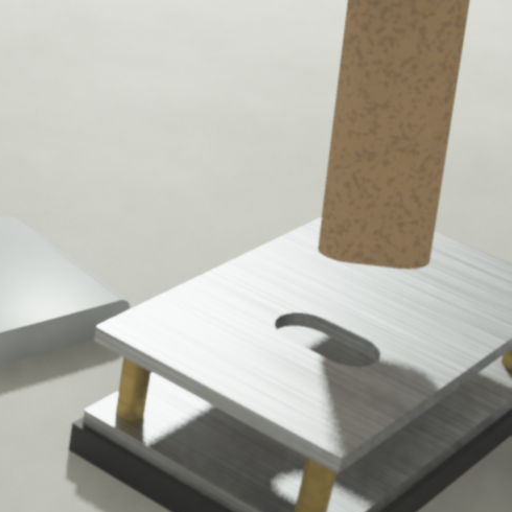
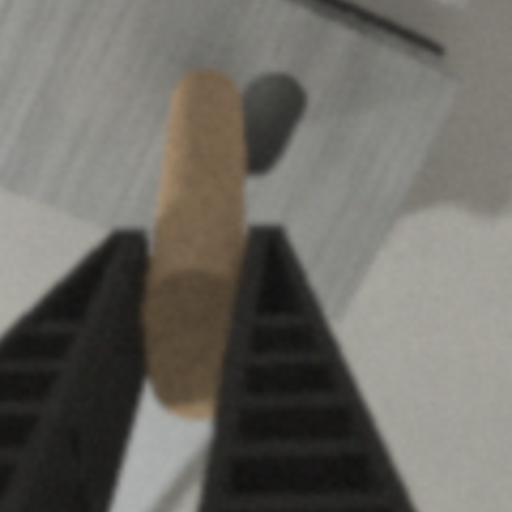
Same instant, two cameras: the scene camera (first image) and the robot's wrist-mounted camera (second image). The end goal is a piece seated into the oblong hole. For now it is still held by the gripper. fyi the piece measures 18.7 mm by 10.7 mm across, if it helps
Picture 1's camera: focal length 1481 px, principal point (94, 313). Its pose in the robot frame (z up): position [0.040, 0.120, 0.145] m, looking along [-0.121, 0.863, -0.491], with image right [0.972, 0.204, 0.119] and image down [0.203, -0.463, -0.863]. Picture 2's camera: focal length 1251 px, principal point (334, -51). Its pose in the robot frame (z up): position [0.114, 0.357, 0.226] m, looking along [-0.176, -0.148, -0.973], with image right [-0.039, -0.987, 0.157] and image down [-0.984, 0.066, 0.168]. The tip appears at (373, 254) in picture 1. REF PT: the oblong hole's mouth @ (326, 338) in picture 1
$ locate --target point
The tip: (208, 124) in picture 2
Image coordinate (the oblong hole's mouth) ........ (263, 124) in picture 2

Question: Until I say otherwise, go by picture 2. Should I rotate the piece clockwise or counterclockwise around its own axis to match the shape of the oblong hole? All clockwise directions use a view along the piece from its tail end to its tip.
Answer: Clockwise
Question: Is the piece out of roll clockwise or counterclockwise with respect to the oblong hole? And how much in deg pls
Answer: Counterclockwise, 29.9 degrees
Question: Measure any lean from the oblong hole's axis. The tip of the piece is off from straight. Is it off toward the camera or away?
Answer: toward
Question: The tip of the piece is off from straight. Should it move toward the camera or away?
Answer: away
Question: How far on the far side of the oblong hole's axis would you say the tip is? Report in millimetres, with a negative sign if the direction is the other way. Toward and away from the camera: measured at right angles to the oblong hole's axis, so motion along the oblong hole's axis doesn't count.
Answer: -6.6
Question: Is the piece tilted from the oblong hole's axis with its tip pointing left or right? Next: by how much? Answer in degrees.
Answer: Right, 5.8 degrees
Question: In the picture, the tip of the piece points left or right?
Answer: right
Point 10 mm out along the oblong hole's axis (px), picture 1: (338, 286)
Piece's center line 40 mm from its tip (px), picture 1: (405, 18)
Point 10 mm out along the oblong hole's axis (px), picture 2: (270, 143)
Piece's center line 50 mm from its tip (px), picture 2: (198, 291)
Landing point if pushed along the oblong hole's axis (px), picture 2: (204, 102)
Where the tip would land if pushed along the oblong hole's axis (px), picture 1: (358, 317)
